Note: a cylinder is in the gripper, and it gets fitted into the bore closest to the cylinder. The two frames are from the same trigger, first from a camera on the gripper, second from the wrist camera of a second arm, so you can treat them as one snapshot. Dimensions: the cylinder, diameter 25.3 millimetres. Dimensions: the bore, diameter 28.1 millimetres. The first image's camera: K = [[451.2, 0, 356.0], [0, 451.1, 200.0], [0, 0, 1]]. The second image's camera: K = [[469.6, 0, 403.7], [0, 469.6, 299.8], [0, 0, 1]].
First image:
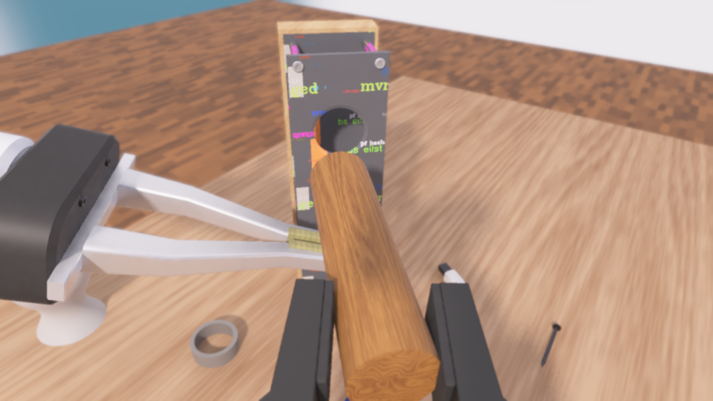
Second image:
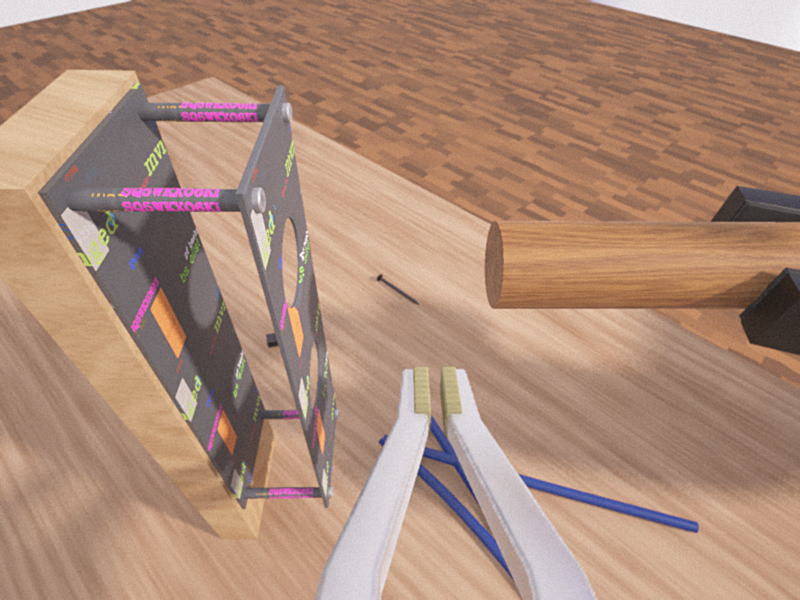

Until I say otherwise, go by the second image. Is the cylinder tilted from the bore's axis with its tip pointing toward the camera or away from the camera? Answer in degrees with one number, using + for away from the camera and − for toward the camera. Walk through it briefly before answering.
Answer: Tip at (493, 265)
50 mm back along its center line: (663, 265)
If it were straight, that would be at (663, 265)
The difference has a component of 0.0 px away from the camera
At about 1.98 px/mm, that's 0.0 / 1.98 = 0.0 mm
Its tail end leans asin(0.0 / 50) = 0° that way
Final answer: 0
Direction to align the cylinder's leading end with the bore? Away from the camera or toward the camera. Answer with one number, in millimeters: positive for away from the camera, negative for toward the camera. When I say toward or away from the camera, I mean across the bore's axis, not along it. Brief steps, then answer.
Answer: The second image: tip at (493, 265), bore at (294, 263)
The first image: tip at (339, 177), bore at (339, 132)
Let g be the gap along the axis, d the offset away from the second image's camera, and s the offset downward in the second image
s ≈ 0.5 mm
In the second image it looks 56.1 mm out along the axis: 0.98 g + 0.2 d = 56.1
In the first image it looks 18.4 mm out along the axis: 0.45 g + 0.76 d + 0.47 s = 18.4
Solving: g = 59.6 mm, d = -11.4 mm
Final answer: 11.4
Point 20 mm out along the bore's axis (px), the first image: (345, 148)
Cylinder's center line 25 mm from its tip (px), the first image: (348, 210)
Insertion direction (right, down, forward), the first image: [-0.17, -0.56, 0.81]
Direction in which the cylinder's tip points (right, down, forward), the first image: [-0.17, -0.56, 0.81]
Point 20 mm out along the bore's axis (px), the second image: (358, 263)
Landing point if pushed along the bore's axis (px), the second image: (286, 264)
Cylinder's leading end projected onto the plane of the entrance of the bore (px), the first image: (323, 120)
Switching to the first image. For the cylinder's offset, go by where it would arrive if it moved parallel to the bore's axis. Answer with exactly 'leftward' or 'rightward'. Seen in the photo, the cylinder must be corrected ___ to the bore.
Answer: rightward
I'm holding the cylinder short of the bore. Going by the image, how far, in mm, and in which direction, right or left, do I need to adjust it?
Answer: 6.6 mm, right
